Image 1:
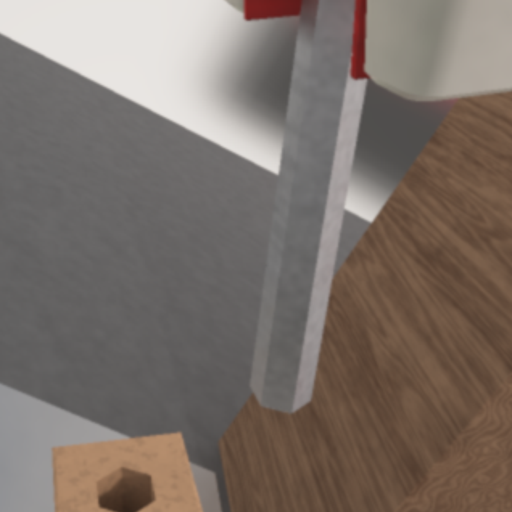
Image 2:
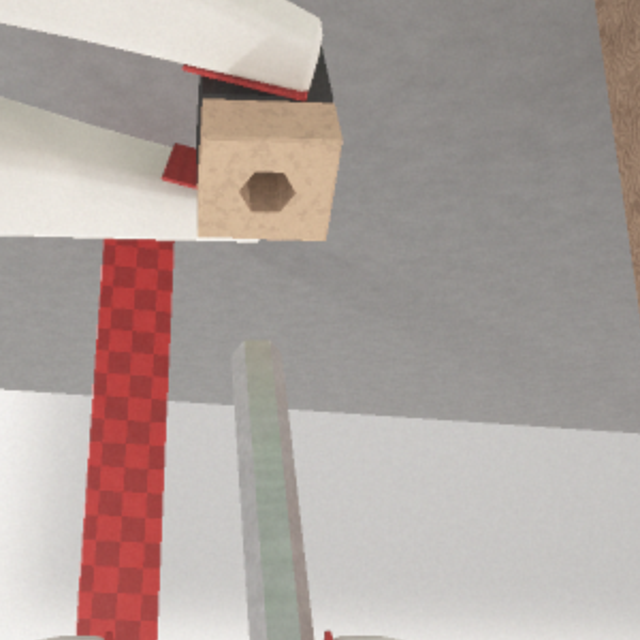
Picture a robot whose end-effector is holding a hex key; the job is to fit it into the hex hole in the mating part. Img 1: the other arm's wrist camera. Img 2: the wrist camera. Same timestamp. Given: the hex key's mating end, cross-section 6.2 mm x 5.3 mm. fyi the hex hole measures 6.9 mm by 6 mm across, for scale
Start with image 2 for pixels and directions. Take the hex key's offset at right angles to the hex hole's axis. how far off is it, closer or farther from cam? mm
farther, 15.8 mm

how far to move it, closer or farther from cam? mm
closer, 15.8 mm

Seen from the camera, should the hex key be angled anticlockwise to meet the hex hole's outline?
No

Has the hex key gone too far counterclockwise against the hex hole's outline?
Yes

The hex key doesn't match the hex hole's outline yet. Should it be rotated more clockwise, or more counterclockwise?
It should be rotated more clockwise.

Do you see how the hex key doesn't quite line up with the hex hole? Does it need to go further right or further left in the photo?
It needs to go further right.

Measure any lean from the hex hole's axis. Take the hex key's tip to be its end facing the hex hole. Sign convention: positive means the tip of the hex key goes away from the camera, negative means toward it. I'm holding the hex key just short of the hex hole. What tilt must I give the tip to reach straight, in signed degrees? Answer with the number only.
5

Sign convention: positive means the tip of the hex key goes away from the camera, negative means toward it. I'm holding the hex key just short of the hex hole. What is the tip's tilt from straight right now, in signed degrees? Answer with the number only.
-5
